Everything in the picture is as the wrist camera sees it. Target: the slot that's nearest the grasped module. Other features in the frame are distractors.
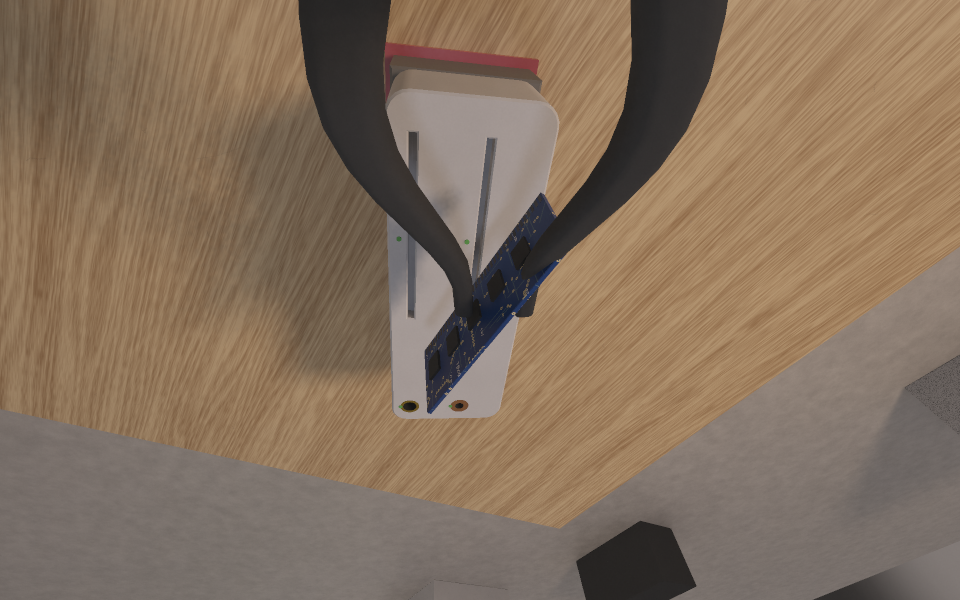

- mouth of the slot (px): (479, 242)
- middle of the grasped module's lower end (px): (476, 282)
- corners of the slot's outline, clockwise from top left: (487, 140), (495, 141), (472, 318), (466, 318)
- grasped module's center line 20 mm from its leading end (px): (484, 319)
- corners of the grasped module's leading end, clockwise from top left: (537, 196), (540, 198), (429, 348), (426, 347)
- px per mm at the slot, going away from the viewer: 2.2
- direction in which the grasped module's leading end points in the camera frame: [-0.13, -0.64, 0.75]
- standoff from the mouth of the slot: 21.9 mm
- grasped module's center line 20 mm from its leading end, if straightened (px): (482, 317)
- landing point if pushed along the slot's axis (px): (471, 251)
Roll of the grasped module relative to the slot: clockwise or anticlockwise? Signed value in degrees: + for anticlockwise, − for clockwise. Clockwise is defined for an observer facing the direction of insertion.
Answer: -26
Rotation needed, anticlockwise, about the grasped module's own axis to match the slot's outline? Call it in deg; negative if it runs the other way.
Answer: 26
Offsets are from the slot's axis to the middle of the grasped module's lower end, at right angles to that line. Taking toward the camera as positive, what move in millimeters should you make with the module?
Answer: 3.4 mm
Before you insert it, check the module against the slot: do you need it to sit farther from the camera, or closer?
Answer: Closer
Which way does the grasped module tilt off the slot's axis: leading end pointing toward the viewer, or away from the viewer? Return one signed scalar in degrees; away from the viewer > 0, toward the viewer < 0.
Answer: -3
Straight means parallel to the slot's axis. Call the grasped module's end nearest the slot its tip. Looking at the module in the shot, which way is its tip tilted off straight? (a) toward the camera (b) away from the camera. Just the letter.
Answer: a
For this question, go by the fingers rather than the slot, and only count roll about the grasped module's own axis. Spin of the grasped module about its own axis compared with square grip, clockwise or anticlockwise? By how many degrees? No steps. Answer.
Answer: 32° clockwise
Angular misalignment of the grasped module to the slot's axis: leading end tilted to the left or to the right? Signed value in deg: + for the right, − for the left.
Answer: -2
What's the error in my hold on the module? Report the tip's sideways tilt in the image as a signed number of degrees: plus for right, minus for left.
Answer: -2°
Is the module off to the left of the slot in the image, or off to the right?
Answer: It's off to the left.
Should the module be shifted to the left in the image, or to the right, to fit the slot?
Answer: It should be shifted to the right.
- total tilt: 4°
